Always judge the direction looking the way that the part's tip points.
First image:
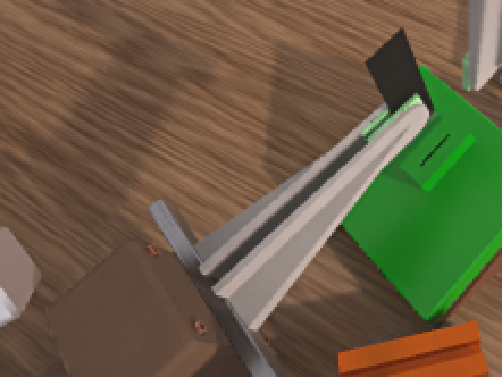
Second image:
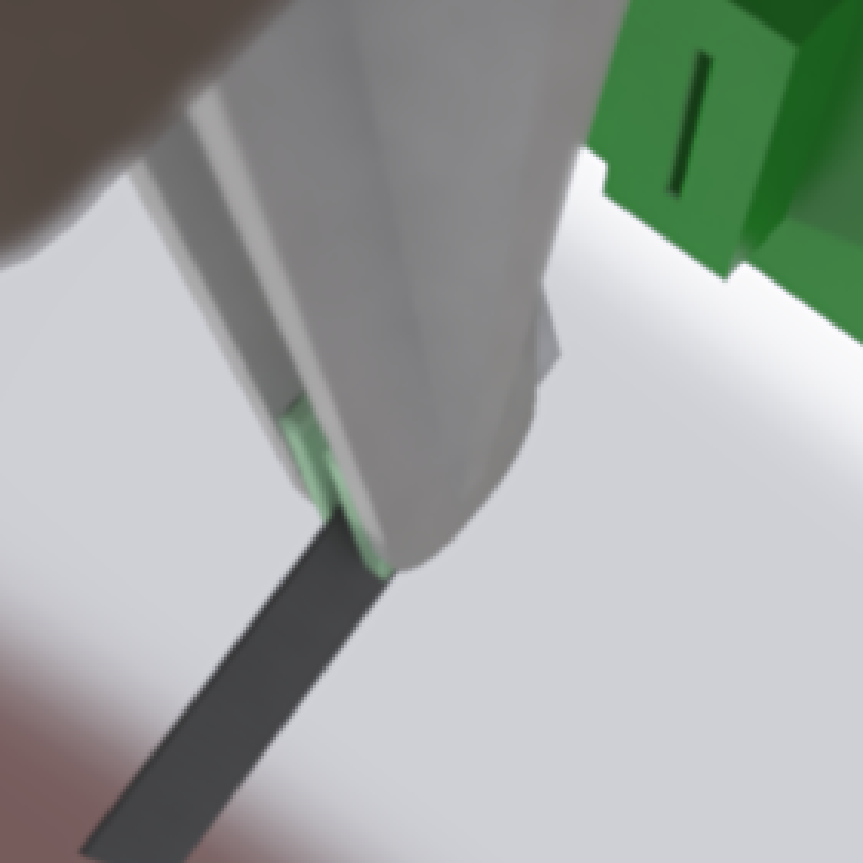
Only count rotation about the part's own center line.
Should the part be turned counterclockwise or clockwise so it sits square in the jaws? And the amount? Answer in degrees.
clockwise, 5°
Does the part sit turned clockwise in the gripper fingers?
no
